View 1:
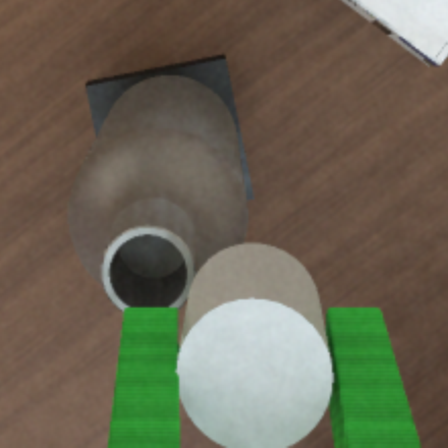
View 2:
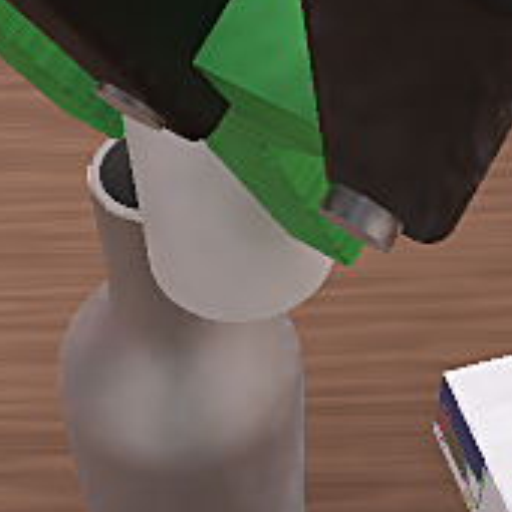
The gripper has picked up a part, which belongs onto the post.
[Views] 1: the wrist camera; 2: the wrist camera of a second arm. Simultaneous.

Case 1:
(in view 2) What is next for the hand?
Move the part 7.9 mm left and 12.4 mm to the far side. Then slide it straight on.
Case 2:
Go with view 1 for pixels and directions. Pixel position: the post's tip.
(148, 273)
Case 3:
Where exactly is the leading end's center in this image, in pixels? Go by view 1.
(253, 308)
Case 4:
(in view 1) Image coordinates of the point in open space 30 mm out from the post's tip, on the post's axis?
(136, 341)
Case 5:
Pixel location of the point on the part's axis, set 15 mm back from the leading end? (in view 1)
(253, 342)
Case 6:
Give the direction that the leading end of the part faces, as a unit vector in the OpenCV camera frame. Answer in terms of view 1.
[0.09, -0.02, 1.00]
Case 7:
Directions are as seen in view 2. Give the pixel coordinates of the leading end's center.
(242, 247)
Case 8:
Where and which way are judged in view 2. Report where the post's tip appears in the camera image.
(151, 169)
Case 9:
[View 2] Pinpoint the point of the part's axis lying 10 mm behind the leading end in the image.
(234, 177)
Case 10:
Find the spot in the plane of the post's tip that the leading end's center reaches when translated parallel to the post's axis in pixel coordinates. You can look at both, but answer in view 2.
(242, 258)
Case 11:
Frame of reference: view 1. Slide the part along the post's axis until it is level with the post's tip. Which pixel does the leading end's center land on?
(253, 304)
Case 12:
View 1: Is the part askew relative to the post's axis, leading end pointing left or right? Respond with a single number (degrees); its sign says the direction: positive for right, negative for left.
+2
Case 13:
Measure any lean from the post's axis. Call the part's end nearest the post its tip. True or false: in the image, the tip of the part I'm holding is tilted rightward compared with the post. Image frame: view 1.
True
